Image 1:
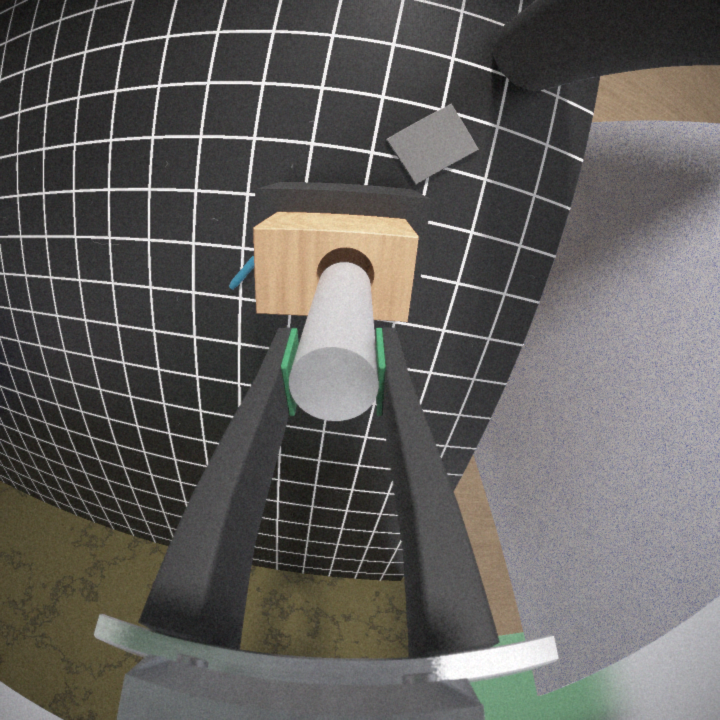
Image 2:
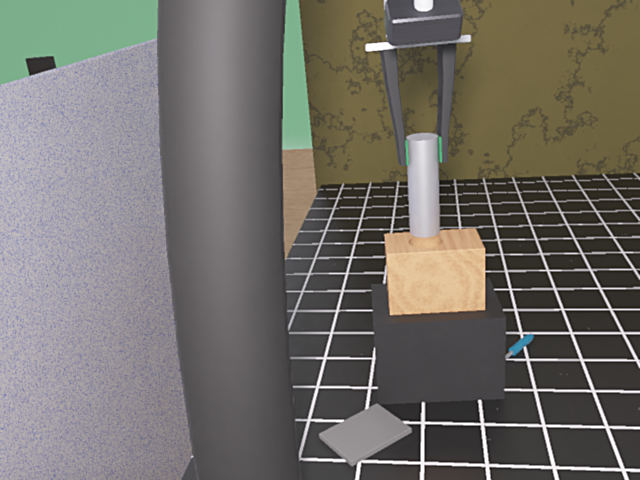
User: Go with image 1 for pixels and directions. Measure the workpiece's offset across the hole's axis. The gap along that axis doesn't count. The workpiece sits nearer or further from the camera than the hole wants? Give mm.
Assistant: Further, 4.4 mm.

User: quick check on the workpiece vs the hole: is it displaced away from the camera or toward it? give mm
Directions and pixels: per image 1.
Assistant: away from the camera, 4.4 mm

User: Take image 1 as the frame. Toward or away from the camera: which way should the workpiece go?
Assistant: Toward the camera
